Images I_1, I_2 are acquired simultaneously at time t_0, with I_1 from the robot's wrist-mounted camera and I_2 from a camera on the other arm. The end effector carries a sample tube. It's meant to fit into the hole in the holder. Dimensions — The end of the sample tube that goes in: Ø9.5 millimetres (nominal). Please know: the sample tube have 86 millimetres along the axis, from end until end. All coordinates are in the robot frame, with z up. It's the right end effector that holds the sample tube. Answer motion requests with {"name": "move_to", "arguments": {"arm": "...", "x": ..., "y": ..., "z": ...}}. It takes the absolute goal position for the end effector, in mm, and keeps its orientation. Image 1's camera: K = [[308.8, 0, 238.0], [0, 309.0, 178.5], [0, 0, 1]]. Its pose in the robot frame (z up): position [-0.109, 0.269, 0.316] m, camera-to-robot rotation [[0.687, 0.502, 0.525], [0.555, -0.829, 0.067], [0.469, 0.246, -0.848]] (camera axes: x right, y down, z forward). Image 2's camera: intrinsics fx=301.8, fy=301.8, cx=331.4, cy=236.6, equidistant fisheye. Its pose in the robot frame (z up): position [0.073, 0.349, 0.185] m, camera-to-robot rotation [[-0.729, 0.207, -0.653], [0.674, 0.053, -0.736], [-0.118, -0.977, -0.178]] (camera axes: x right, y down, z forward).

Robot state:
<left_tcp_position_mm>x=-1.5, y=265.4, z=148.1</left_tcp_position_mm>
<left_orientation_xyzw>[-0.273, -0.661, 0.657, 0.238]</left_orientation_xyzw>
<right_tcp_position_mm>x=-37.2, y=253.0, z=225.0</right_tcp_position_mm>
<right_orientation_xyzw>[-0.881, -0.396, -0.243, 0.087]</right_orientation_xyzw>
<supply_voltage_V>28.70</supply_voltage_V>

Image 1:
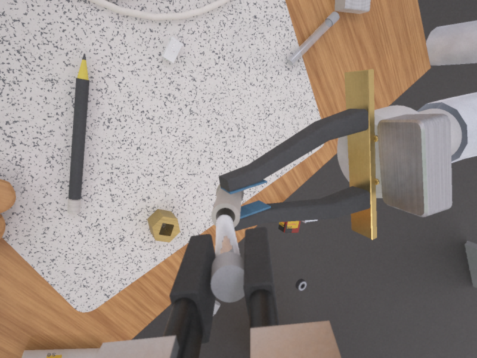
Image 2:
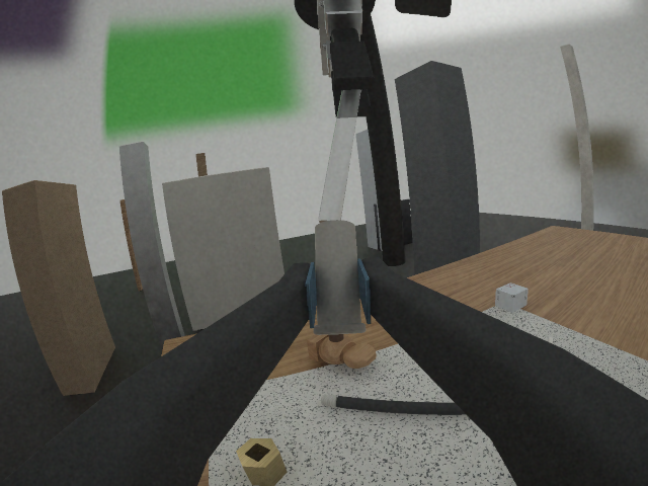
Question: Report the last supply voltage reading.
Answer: 28.70 V
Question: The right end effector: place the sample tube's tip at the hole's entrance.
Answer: {"name": "move_to", "arguments": {"arm": "right", "x": -37.5, "y": 256.0, "z": 223.1}}
